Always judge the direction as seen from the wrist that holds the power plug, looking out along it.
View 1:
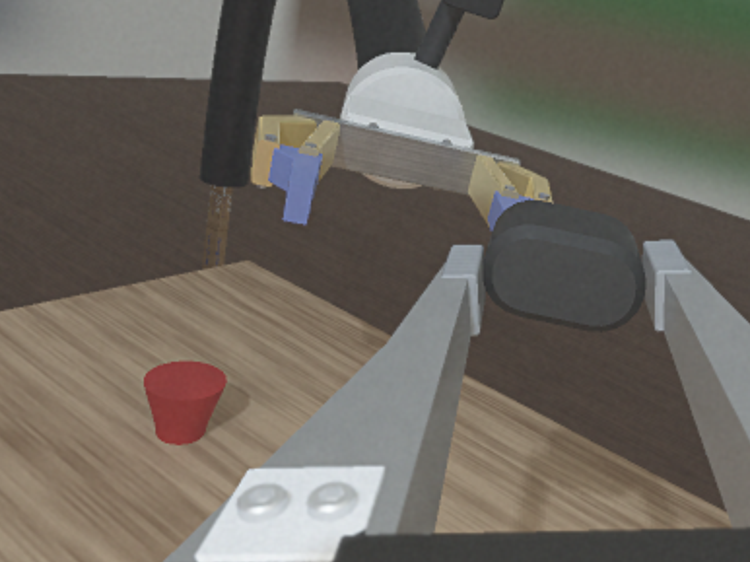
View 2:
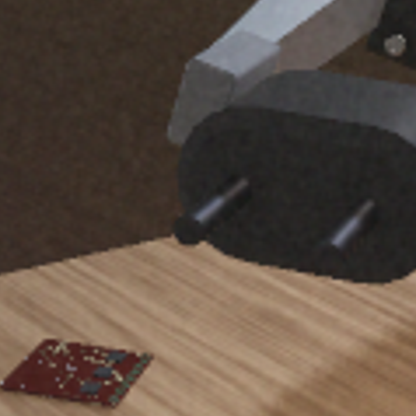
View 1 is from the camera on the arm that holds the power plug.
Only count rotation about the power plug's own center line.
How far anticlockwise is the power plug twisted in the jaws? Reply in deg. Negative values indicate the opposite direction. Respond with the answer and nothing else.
-14
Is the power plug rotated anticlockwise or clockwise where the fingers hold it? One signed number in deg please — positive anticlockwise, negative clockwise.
-14
